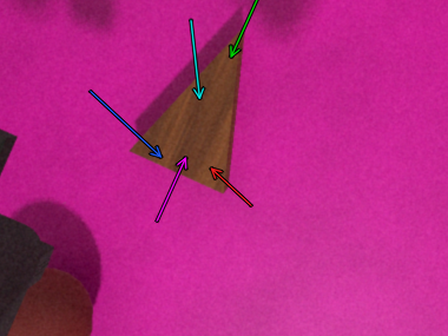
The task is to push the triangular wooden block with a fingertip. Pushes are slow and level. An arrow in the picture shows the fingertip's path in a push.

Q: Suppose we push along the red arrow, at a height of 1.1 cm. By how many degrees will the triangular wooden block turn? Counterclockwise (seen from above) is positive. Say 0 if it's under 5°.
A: -22
